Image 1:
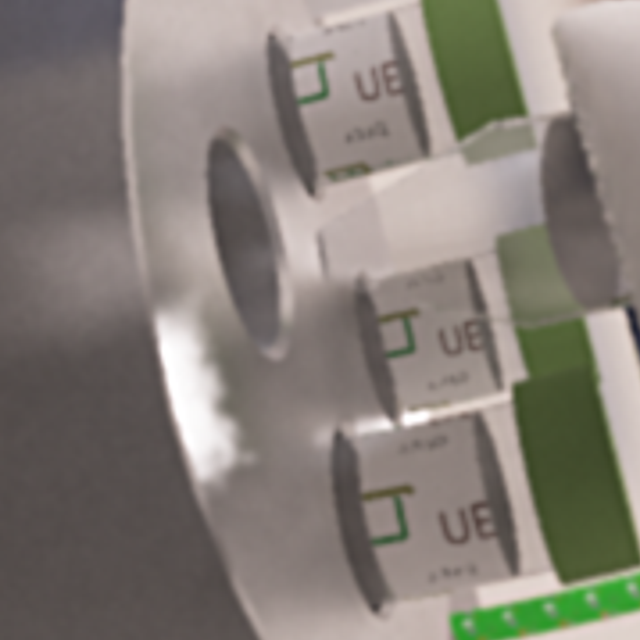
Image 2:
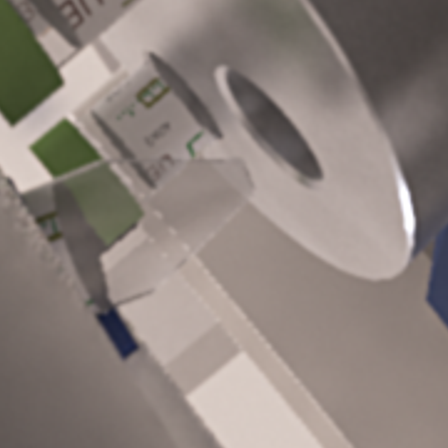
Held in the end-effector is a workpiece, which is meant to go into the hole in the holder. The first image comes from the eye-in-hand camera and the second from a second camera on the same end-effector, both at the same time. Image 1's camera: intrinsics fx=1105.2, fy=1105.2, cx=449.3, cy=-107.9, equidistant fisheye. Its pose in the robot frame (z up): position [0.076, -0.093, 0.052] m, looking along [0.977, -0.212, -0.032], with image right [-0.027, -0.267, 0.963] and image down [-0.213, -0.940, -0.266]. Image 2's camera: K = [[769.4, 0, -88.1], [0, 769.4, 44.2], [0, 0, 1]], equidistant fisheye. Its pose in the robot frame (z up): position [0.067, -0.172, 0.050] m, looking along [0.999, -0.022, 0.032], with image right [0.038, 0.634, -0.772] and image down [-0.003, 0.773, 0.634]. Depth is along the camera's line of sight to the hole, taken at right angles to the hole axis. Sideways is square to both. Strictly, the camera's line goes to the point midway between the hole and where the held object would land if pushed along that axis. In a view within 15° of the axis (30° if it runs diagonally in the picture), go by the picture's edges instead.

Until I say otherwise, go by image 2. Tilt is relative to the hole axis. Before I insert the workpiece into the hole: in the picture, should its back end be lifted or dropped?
Dropped
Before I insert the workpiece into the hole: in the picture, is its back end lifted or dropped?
Lifted
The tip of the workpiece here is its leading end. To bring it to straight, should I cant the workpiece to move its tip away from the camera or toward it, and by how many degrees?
Tip away from the camera, 10°
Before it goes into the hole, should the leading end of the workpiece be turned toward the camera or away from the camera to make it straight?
away
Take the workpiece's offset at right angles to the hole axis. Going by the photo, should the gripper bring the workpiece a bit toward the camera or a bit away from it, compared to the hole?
A bit away from the camera, 5.4 mm.
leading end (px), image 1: [322, 255]
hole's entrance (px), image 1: [252, 242]
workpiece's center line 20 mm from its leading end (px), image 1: [552, 217]
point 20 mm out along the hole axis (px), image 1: [474, 188]
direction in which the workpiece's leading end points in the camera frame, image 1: [-0.96, 0.08, -0.28]
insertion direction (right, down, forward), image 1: [-0.96, 0.27, 0.03]
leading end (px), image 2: [249, 175]
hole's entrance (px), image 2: [269, 129]
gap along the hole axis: 7.0 mm
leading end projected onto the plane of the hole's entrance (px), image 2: [290, 137]
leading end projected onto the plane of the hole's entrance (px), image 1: [241, 273]
